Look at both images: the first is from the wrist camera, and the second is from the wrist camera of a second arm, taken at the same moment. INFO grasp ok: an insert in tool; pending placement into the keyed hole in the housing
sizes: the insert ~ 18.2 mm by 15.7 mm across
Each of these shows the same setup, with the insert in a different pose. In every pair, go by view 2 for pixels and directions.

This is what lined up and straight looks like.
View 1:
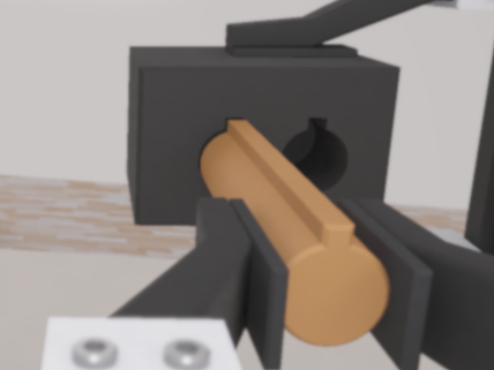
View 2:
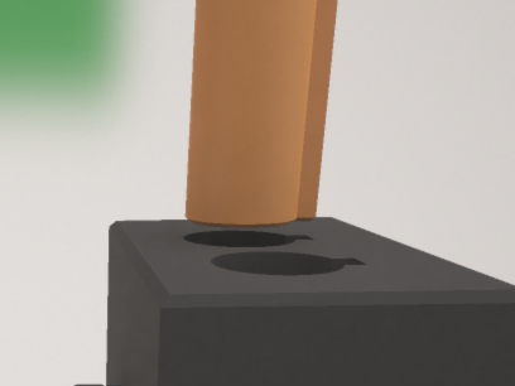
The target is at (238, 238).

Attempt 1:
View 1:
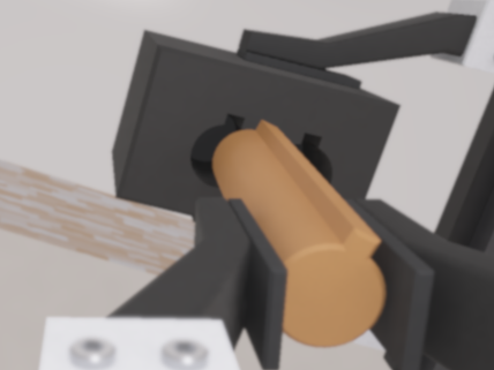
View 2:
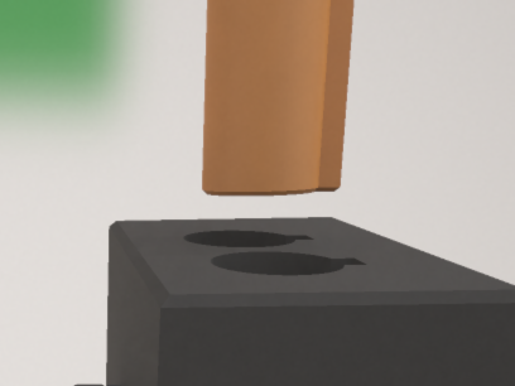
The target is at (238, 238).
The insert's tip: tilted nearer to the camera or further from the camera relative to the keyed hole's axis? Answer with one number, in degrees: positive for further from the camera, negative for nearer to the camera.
-2
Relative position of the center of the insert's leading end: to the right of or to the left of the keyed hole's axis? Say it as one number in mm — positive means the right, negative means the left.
2
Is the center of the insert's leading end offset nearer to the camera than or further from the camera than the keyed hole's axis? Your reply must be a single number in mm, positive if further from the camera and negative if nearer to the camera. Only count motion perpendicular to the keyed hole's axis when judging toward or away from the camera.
-3
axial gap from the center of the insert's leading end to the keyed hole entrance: 7 mm

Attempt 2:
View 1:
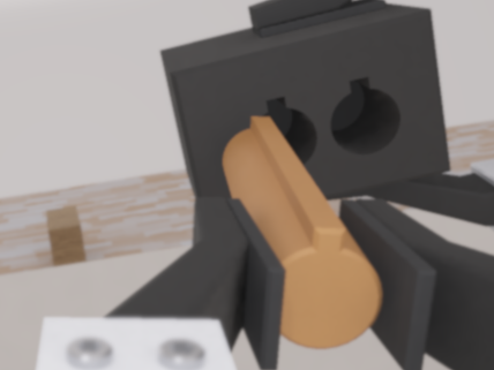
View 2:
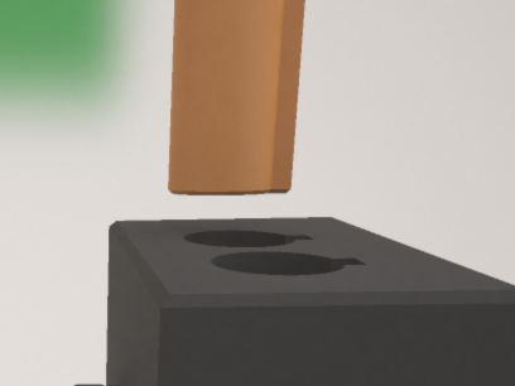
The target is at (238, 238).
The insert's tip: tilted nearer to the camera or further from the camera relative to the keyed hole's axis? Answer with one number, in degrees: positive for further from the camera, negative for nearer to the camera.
-3
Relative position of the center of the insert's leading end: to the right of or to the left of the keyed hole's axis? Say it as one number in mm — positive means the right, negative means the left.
-3
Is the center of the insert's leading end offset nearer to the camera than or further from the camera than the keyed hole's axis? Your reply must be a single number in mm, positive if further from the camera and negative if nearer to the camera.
7
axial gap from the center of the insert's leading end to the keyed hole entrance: 6 mm

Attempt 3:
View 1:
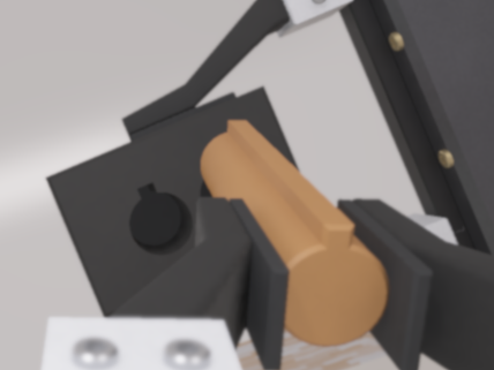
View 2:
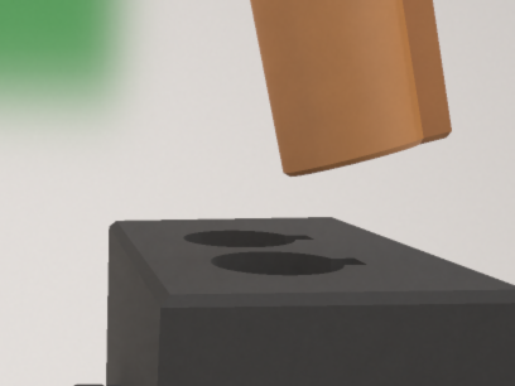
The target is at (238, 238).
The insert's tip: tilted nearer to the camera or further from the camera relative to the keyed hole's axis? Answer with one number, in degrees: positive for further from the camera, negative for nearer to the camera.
-1
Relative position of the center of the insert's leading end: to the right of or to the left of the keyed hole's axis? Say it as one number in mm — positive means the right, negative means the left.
13
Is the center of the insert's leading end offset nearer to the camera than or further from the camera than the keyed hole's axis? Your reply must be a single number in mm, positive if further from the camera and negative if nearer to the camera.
-17
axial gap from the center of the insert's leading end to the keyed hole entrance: 12 mm

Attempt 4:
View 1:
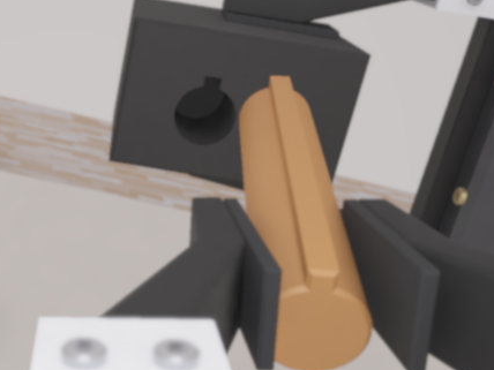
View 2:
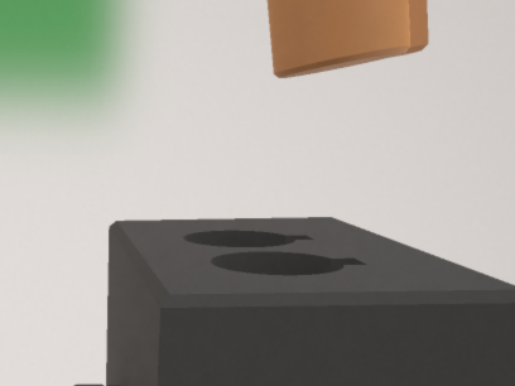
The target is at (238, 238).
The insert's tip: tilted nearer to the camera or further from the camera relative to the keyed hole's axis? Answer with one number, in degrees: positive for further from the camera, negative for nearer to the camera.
-1
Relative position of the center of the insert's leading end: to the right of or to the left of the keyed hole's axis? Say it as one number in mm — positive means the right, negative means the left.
11
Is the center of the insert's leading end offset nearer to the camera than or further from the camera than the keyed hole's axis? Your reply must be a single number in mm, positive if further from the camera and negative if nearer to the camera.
-9
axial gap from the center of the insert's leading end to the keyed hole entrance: 23 mm
